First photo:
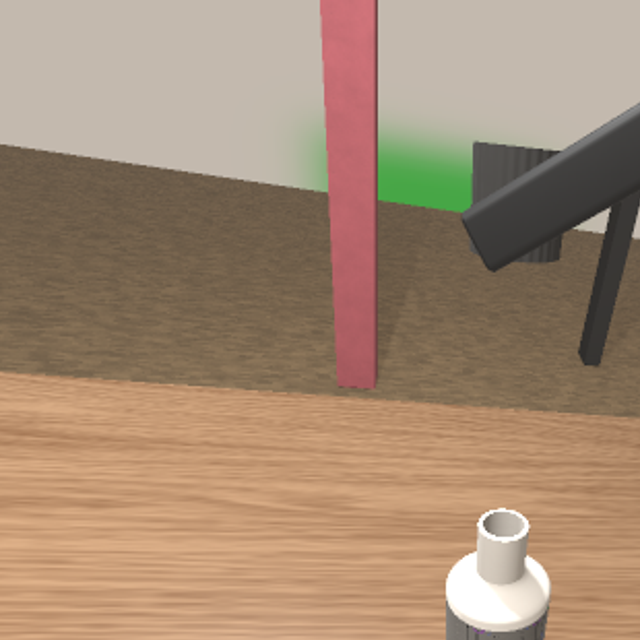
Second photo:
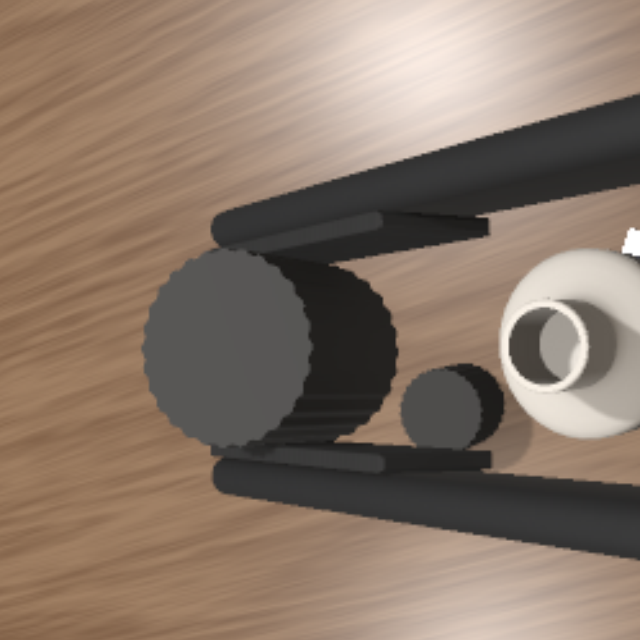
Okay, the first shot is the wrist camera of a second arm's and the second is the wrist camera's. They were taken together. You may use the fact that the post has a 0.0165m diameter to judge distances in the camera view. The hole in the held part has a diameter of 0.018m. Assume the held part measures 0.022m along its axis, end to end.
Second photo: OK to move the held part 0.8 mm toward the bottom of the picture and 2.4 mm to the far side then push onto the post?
Not yet. That move goes the wrong way. Tilt the held part's rear end 3° toward the bottom of the picture, pivoting on its leading end. Move the held part 0.8 mm toward the bottom of the picture and 2.4 mm to the near side. Then slide it straight on.
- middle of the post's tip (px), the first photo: (503, 524)
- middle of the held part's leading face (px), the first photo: (515, 253)
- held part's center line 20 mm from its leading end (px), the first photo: (521, 159)
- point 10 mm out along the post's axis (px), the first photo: (505, 498)
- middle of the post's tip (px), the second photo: (544, 346)
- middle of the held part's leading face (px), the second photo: (318, 352)
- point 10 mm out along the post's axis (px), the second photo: (526, 347)
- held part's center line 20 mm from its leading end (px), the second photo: (235, 348)
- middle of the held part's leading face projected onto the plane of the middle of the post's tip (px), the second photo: (531, 342)
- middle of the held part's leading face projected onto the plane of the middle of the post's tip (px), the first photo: (496, 521)
